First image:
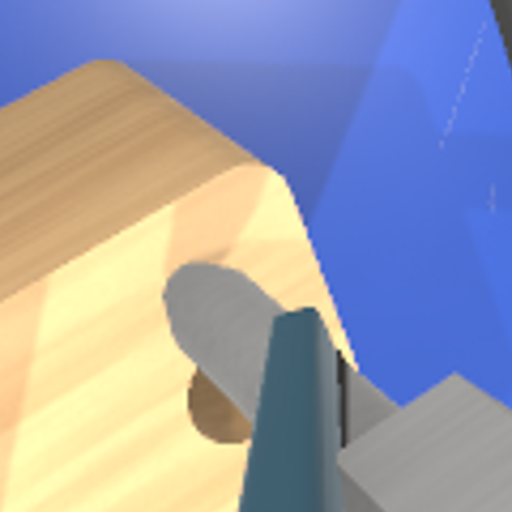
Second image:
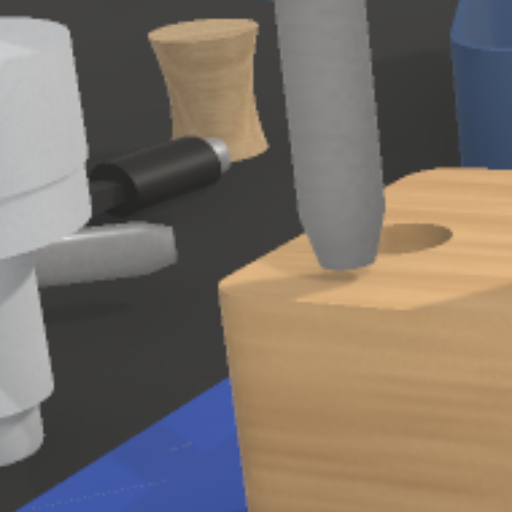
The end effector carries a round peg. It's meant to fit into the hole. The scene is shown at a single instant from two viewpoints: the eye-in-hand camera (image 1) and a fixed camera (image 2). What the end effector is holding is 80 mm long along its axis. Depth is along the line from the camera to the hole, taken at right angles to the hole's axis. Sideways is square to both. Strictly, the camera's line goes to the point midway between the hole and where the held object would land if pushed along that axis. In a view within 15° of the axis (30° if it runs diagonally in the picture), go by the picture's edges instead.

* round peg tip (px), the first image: (191, 291)
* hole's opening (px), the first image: (242, 387)
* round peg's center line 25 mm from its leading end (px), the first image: (292, 385)
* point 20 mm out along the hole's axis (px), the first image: (321, 466)
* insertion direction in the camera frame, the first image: [-0.48, -0.15, 0.86]
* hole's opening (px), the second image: (399, 238)
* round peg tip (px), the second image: (347, 261)
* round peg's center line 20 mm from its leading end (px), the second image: (330, 100)
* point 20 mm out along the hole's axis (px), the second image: (383, 85)
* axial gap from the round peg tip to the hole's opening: 2 mm
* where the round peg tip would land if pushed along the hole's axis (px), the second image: (349, 276)
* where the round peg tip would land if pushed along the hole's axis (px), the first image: (184, 284)
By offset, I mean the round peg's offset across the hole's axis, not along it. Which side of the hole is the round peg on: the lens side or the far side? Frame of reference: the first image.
the lens side
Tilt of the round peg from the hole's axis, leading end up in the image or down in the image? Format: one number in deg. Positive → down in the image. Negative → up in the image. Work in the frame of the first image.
-0.1
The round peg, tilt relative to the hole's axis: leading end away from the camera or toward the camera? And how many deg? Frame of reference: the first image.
0.3° toward
